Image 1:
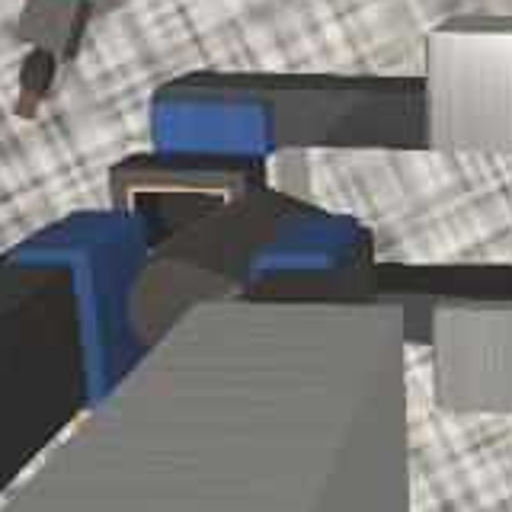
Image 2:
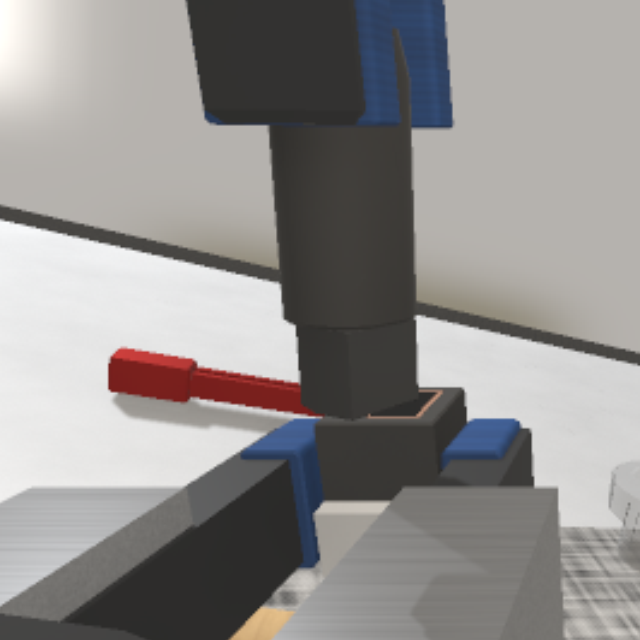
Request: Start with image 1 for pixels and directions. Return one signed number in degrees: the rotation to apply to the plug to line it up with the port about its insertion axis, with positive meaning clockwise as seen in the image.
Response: -22
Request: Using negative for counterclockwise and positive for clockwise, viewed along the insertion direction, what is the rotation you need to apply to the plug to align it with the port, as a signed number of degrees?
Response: -22°
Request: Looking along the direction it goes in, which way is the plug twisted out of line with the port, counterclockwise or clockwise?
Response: It's twisted 22° clockwise out of line.
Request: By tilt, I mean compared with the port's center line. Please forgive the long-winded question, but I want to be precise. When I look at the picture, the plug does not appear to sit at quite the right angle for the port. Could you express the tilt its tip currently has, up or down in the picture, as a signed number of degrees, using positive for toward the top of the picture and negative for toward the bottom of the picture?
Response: -4°
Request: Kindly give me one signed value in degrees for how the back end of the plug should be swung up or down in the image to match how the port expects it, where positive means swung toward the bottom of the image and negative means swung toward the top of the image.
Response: +4°
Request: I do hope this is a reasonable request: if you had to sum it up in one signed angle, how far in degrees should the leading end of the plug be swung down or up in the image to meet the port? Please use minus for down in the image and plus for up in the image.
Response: +4°
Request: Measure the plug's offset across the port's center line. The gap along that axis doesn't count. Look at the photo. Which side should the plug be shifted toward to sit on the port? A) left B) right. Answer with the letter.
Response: A
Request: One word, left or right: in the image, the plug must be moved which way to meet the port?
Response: left
